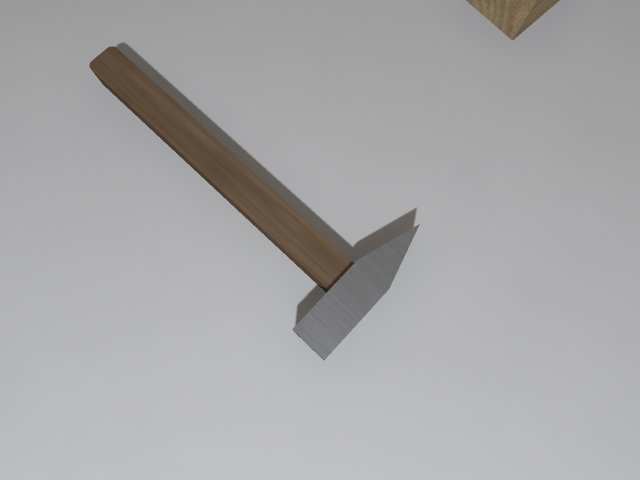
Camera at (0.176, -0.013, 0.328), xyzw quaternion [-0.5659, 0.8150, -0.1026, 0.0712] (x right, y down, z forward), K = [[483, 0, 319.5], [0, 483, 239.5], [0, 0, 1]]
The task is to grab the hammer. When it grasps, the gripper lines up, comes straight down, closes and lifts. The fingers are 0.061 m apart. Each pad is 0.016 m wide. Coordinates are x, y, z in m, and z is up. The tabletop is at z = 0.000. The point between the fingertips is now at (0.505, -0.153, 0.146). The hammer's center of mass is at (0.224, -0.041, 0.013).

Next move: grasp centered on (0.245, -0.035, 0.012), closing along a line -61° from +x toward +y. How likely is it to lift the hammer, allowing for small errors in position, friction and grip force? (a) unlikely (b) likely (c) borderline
b

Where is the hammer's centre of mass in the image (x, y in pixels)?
(334, 278)
